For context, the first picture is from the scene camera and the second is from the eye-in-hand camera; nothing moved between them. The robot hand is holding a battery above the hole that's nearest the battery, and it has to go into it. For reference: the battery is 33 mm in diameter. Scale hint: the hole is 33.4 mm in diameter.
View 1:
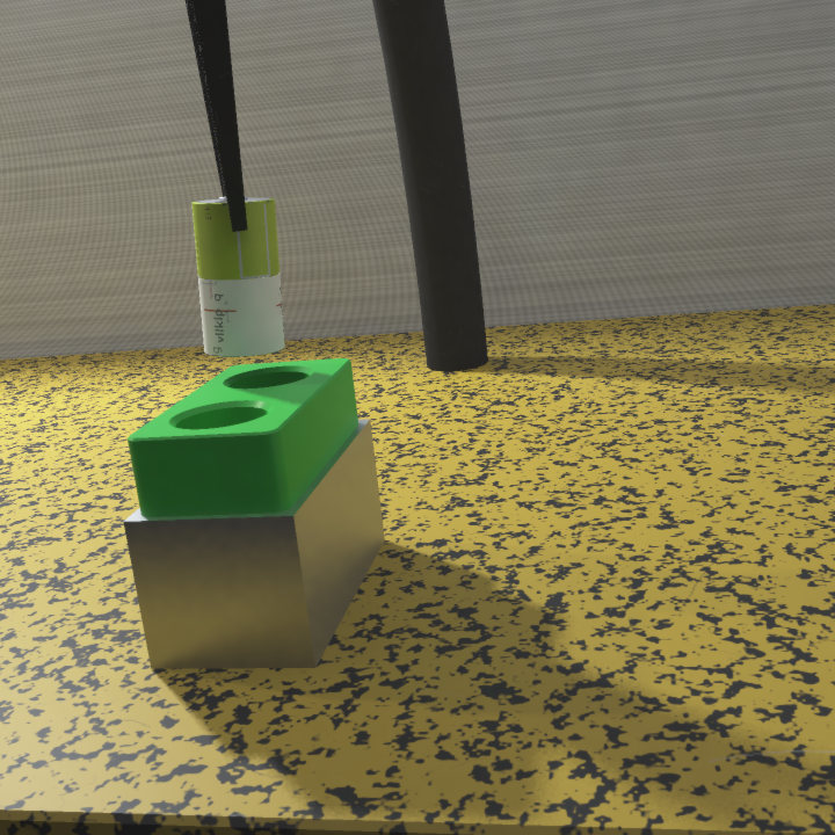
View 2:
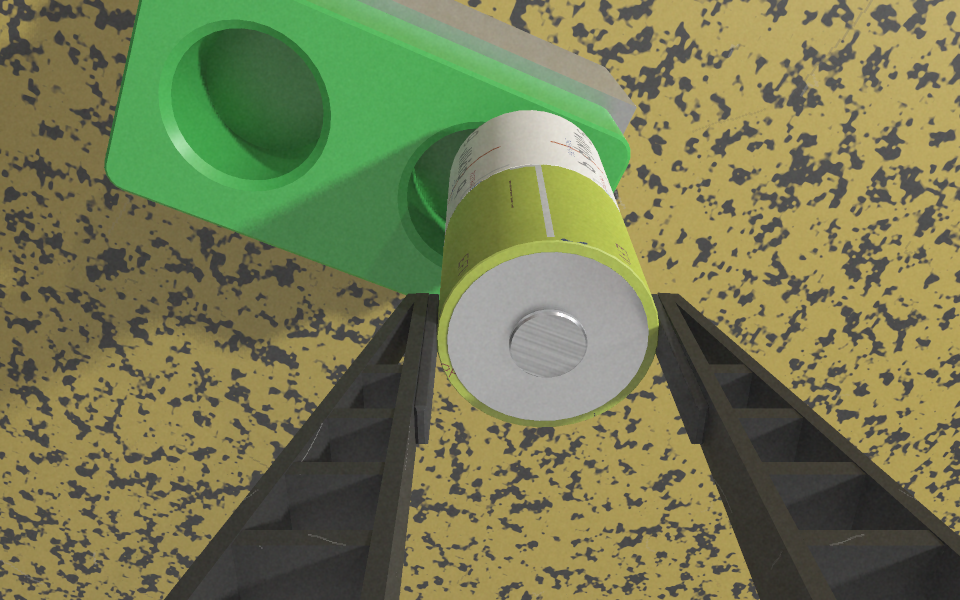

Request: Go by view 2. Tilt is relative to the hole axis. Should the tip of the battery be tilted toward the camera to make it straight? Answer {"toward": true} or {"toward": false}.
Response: {"toward": false}
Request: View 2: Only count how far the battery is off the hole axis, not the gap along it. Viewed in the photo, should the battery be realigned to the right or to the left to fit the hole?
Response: Left
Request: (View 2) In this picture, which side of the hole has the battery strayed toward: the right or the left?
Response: It has strayed toward the right.
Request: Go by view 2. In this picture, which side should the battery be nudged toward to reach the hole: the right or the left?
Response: It should be nudged toward the left.
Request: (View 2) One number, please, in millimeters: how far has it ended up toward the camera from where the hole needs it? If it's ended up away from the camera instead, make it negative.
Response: +6.7 mm
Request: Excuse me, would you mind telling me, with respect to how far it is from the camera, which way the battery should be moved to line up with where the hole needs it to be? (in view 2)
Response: Farther from the camera
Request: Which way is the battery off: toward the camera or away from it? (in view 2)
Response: Toward the camera, 6.7 mm.
